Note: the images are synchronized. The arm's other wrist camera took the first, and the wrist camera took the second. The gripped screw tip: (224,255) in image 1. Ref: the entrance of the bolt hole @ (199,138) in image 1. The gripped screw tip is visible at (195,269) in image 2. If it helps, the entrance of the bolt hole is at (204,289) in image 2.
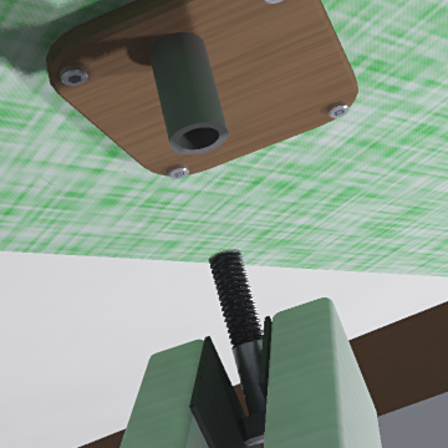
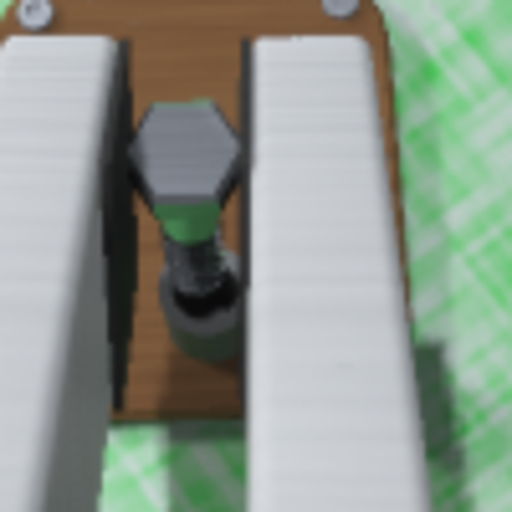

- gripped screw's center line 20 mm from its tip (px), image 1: (261,392)
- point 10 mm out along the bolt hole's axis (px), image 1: (213,195)
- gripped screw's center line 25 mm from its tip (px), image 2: (184,155)
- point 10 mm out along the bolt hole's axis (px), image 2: (201,267)
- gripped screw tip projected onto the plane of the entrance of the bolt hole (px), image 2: (203,314)
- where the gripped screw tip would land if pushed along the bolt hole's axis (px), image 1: (194,131)
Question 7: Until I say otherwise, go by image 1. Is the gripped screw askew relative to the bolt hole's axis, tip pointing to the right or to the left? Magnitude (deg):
left, 1 degree
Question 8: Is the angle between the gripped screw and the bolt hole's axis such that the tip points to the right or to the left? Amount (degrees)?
left, 1 degree
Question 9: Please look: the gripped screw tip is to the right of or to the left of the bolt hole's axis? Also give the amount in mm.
left, 0.5 mm
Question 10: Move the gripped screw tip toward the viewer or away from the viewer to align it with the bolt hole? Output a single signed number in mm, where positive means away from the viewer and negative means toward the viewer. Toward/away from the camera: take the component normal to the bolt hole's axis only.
2.5
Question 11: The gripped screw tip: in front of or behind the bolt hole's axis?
in front
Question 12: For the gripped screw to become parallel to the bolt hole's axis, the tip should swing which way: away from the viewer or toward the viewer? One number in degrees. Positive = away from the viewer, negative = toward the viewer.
6
